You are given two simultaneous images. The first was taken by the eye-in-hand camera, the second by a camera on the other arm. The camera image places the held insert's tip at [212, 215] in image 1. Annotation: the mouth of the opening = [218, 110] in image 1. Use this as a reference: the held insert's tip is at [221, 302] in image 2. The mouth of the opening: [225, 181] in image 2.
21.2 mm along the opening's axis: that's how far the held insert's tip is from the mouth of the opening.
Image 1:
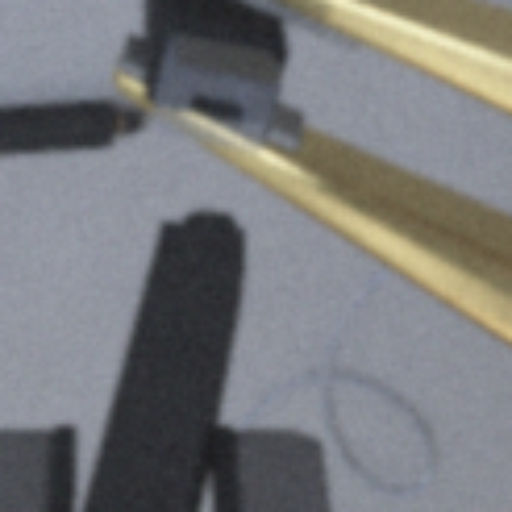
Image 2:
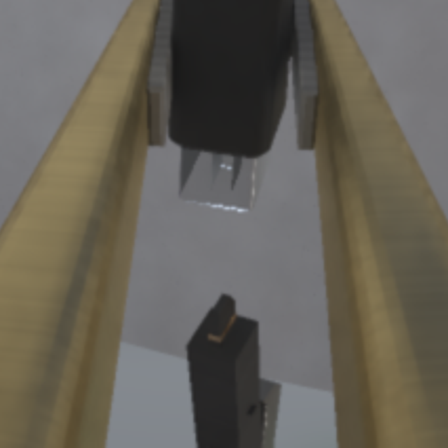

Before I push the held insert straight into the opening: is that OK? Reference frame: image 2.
No. Swing the held insert's back end 5° left and 8° closer to the camera, pivoting on its tip. Roll it 12° clockwise, as seen from its back end. Move the held insert 1.3 mm closer to the camera. Then push it straight in.
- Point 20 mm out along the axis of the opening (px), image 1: [225, 210]
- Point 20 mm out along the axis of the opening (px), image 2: [218, 301]
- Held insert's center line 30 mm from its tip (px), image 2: [228, 421]
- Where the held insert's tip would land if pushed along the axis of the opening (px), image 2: [229, 175]
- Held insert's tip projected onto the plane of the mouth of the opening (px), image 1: [206, 109]

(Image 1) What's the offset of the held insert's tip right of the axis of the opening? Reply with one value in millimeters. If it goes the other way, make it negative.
-1.4
